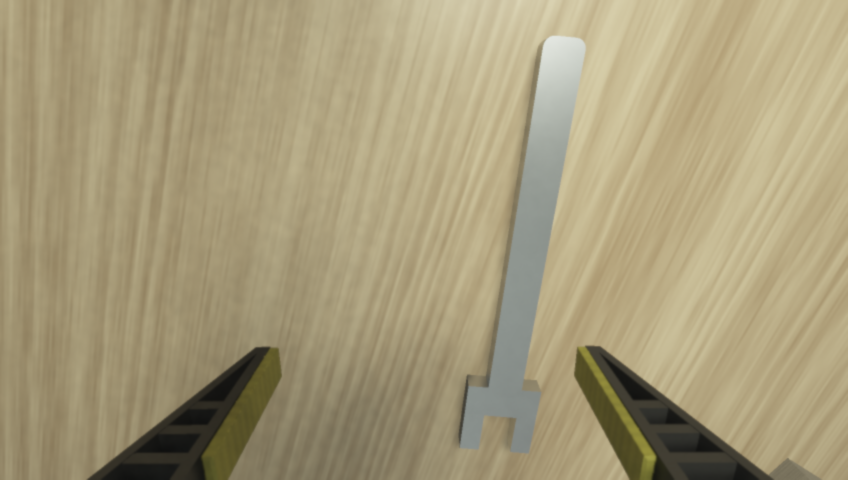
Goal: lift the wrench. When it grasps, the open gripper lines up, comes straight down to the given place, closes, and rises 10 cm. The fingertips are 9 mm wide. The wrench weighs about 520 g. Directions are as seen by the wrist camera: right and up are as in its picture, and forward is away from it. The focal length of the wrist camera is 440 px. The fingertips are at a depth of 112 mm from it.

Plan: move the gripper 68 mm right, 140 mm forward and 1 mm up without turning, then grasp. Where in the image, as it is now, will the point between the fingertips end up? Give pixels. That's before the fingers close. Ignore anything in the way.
[544, 292]

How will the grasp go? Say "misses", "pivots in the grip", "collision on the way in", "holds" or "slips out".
holds

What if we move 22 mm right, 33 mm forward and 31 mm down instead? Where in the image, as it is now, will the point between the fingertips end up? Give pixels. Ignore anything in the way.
[494, 428]

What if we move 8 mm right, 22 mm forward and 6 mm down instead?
[453, 360]
